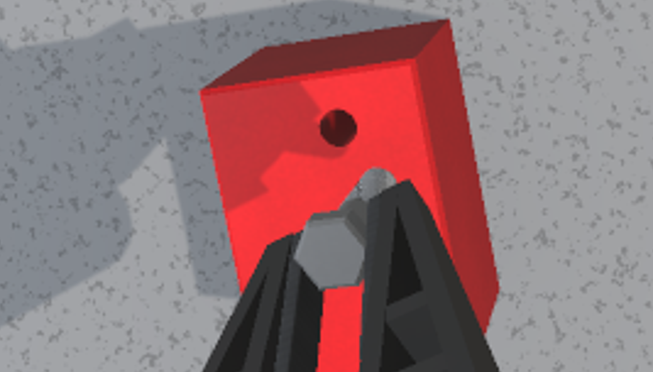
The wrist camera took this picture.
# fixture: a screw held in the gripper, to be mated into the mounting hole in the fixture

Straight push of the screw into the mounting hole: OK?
No. Move the screw 9 mm to the left and 3 mm toward the top of the picture. Then guide it straight in.

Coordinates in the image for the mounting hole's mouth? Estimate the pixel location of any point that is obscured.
(338, 128)

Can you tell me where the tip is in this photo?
(379, 185)

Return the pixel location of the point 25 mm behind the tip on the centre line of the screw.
(333, 253)

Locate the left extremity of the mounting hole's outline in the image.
(319, 127)

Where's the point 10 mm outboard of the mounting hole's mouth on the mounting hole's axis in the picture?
(320, 147)

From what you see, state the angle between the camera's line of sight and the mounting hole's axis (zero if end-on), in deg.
20°

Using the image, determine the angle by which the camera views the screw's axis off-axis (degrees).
21°

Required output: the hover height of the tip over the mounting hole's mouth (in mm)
15 mm

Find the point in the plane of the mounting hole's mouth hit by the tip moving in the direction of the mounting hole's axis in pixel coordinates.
(401, 153)

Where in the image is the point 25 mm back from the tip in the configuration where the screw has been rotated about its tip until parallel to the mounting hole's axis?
(333, 253)
